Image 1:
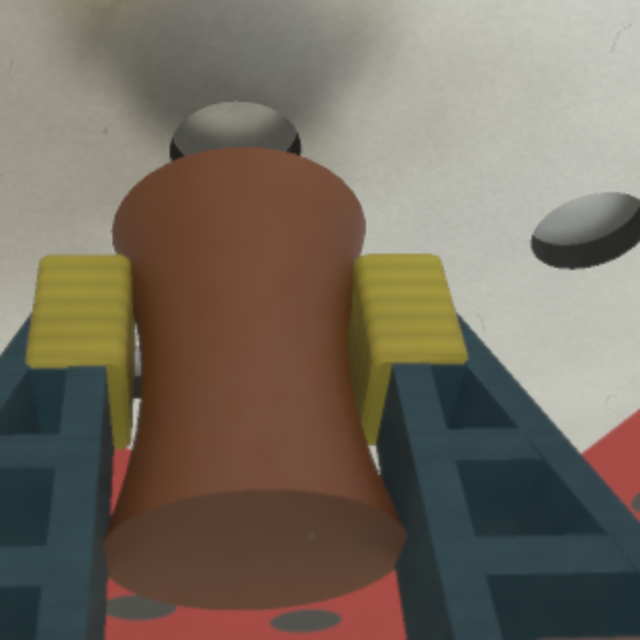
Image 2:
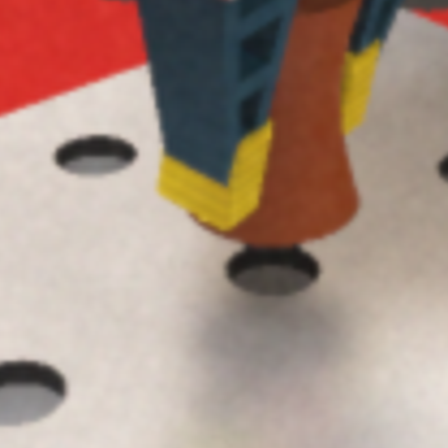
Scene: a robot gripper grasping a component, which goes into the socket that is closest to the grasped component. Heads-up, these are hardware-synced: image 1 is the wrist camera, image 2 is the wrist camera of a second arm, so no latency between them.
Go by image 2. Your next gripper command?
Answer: It's lined up and straight, so guide it straight in.
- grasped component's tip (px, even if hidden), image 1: (237, 200)
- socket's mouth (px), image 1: (235, 152)
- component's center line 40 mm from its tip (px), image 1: (253, 530)
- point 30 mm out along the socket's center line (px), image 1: (245, 371)
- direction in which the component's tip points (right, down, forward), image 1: [-0.05, -0.85, 0.53]
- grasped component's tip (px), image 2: (271, 230)
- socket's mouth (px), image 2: (272, 269)
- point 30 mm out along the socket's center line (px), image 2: (273, 99)
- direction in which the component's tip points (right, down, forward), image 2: [0.01, 0.90, 0.43]
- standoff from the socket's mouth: 7 mm
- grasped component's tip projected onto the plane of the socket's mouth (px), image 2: (271, 268)
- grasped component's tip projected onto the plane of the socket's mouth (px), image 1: (235, 154)
